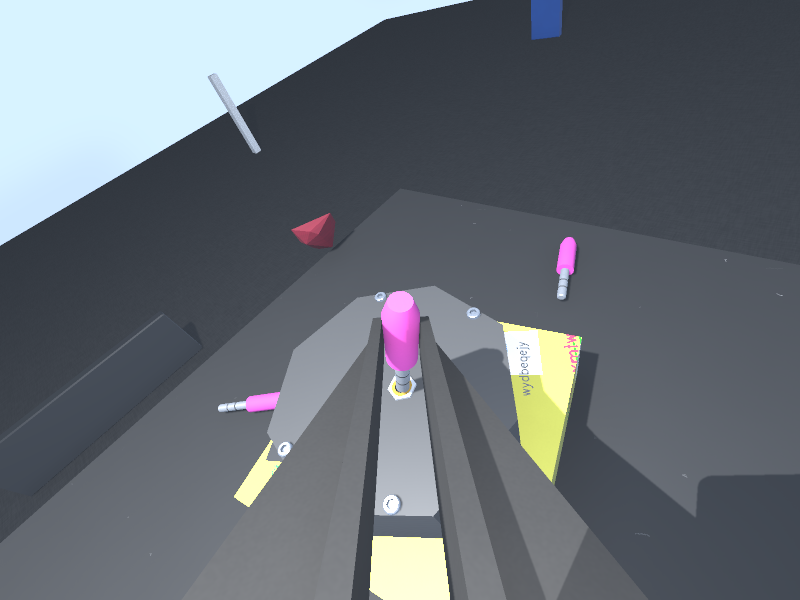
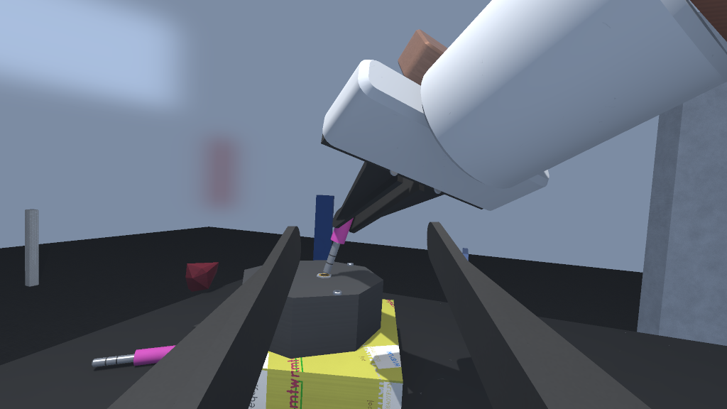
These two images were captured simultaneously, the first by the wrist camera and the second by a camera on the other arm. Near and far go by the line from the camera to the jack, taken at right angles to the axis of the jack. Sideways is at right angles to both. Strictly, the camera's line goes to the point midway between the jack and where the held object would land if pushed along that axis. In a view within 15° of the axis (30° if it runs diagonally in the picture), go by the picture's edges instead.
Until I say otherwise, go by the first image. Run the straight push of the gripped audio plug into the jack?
Not yet. Tilt the gripped audio plug's back end 11° to the left and 13° away from the viewer, pivoting on its bottom. Shift the gripped audio plug 2.1 mm away from the viewer. Then slide it straight in.
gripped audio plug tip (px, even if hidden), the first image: x=402, y=386
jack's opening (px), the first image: x=401, y=386
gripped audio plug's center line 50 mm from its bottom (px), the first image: x=401, y=329
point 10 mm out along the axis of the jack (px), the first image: x=395, y=375
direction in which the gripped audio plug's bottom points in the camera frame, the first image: [0.03, 0.60, 0.80]
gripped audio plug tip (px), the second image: x=326, y=272
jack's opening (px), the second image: x=324, y=274
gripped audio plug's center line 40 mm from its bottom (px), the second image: x=341, y=230
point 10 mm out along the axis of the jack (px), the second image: x=324, y=263
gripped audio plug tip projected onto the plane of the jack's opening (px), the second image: x=326, y=275
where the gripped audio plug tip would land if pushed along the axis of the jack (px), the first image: x=404, y=389
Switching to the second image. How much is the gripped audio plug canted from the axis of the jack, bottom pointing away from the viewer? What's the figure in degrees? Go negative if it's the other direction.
2
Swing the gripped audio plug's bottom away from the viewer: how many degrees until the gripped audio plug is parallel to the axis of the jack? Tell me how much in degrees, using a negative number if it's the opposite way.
-2
